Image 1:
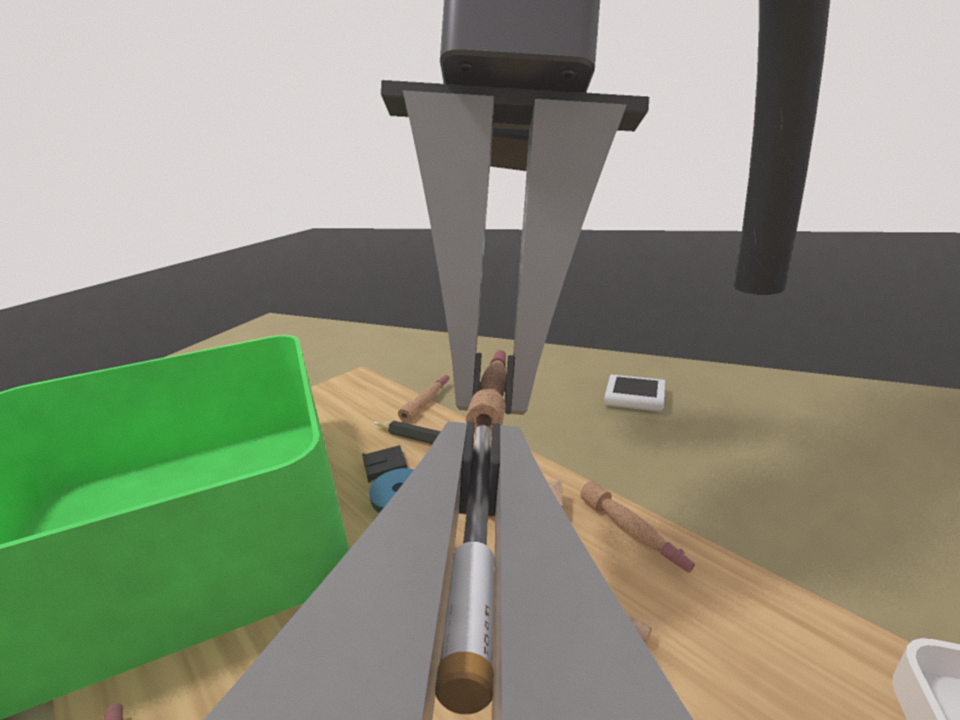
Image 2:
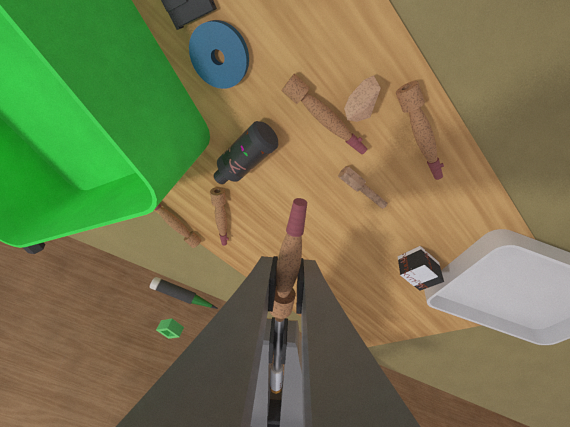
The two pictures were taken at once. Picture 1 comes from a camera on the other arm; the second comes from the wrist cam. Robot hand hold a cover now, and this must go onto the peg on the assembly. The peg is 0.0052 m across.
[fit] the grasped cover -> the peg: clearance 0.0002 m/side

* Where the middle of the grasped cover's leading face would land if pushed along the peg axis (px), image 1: (483, 432)
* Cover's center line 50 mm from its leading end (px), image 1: (497, 368)
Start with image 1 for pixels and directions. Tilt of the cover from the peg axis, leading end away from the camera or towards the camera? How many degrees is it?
Away, 0.8°
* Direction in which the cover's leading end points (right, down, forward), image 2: [-0.12, 0.80, 0.59]
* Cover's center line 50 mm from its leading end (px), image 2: (293, 236)
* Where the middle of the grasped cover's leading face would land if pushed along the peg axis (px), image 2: (279, 317)
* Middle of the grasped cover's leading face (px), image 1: (484, 421)
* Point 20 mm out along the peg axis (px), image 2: (281, 293)
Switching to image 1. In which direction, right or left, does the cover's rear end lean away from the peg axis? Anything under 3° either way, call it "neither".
Right
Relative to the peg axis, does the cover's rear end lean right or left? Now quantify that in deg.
Right, 4.6°
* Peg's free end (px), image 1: (483, 432)
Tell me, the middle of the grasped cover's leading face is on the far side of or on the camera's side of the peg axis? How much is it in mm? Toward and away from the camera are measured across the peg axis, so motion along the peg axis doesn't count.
0.0 mm
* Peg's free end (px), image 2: (279, 317)
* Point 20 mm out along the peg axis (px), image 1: (484, 406)
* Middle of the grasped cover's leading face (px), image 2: (280, 308)
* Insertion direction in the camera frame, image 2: [-0.04, 0.81, 0.58]
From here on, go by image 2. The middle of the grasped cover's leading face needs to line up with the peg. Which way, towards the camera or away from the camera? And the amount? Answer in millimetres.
0.0 mm
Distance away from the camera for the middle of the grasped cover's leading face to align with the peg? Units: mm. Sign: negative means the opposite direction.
0.0
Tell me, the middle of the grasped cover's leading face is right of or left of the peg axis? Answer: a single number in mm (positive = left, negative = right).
-0.1
